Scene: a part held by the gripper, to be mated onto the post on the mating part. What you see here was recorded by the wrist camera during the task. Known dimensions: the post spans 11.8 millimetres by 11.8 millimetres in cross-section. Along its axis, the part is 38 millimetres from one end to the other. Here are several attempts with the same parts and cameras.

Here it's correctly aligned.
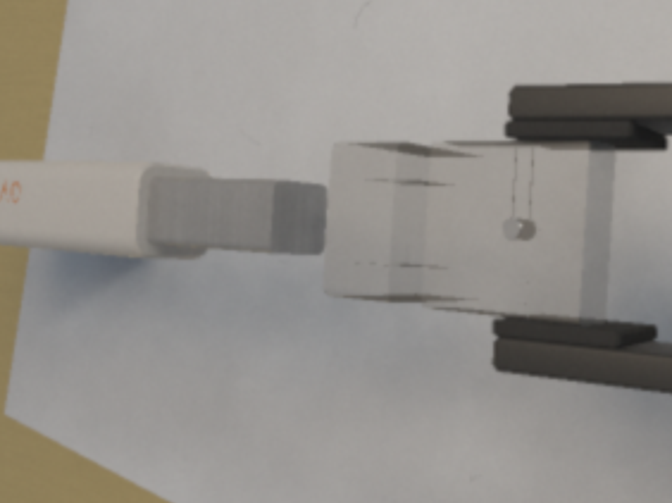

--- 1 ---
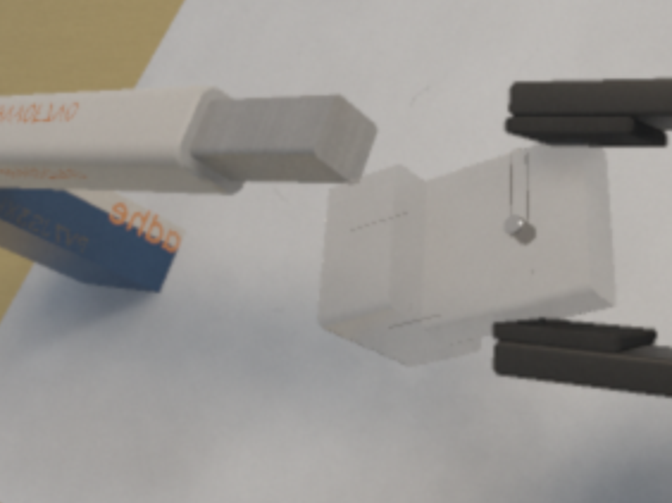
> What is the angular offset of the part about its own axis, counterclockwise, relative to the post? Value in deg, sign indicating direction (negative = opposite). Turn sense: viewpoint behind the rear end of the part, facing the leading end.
2
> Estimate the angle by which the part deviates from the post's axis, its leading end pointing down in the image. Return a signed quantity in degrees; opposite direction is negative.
17
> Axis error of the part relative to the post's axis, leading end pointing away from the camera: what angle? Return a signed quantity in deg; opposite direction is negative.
-5
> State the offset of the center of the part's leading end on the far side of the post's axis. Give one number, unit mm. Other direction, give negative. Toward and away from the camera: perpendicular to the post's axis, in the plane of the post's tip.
-9.9
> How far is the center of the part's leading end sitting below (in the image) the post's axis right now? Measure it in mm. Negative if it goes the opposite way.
21.9
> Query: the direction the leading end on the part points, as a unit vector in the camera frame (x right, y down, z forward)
[-0.88, 0.24, 0.41]

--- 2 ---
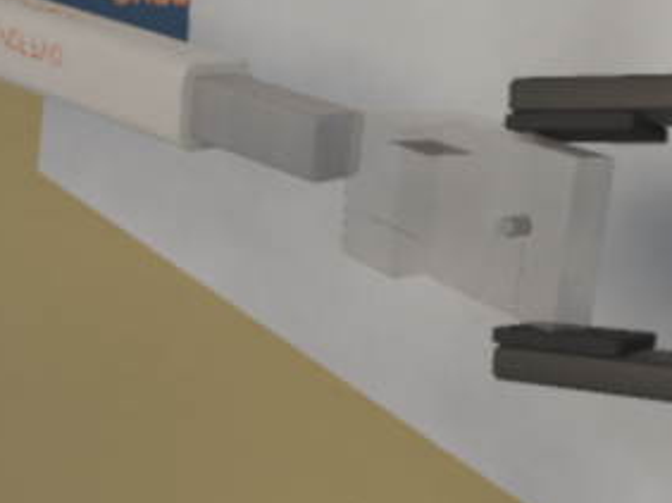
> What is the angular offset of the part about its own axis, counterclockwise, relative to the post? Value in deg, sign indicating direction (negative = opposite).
-1
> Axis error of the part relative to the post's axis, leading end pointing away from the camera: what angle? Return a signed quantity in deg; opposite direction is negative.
13
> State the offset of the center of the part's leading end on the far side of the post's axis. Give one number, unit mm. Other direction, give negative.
-4.6
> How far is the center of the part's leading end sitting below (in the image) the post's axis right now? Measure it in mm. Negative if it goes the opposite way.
1.4
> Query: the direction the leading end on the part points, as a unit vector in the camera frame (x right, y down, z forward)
[-0.71, -0.27, 0.65]

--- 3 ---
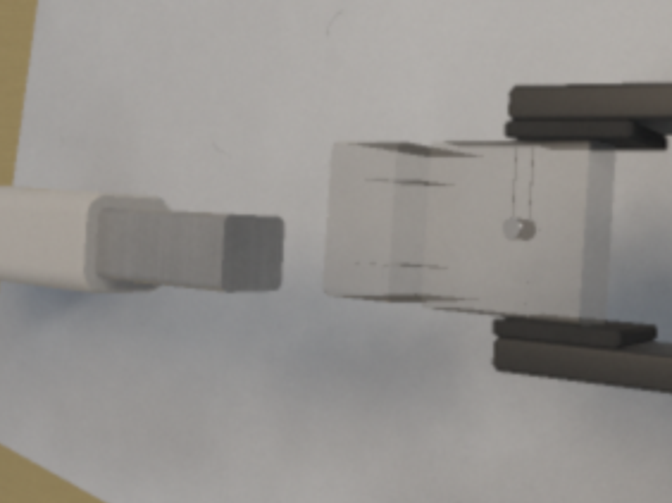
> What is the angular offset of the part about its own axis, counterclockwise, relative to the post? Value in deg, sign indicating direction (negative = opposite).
-1
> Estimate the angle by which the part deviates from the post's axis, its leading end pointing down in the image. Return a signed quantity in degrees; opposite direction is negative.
0
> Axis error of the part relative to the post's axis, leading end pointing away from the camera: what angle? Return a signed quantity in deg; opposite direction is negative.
0
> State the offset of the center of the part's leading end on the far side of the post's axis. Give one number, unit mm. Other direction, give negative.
9.1
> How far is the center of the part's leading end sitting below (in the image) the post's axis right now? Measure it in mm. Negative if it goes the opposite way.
-6.0
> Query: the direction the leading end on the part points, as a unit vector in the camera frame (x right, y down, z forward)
[-0.86, -0.04, 0.51]

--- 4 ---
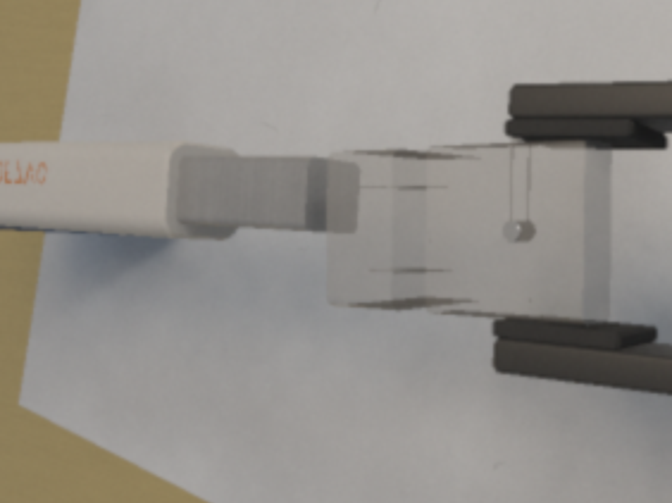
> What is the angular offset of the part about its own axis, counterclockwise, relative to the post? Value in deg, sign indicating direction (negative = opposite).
3
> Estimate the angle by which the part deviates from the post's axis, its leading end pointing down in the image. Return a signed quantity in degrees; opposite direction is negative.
2
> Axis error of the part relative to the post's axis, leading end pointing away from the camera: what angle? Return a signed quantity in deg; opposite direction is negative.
0
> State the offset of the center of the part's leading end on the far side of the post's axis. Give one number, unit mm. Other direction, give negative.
-1.6
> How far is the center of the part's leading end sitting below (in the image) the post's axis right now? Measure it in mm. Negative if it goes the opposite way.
4.7
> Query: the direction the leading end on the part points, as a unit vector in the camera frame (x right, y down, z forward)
[-0.86, -0.01, 0.51]
